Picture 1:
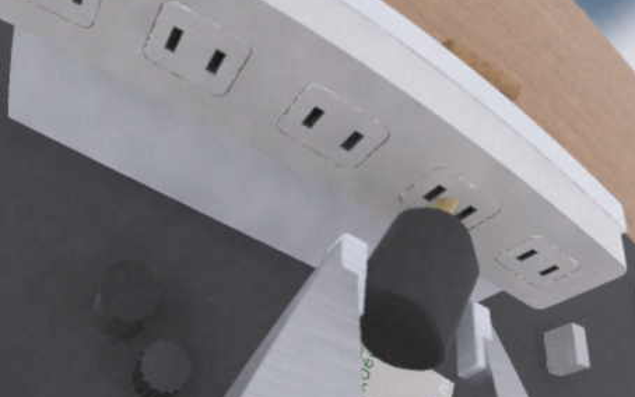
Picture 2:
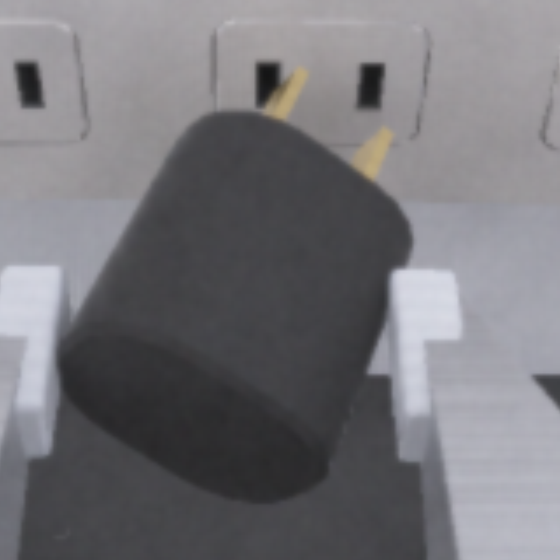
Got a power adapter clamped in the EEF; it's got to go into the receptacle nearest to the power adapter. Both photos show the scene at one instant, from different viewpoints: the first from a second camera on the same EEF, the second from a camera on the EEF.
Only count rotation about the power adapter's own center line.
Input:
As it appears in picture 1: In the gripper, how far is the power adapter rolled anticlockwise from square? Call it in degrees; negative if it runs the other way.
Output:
-29.6
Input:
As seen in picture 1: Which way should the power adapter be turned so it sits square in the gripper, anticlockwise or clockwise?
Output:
Anticlockwise
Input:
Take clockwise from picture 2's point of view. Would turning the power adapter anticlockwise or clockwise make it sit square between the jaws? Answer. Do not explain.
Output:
Anticlockwise
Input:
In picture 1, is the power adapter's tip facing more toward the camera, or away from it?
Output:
Away
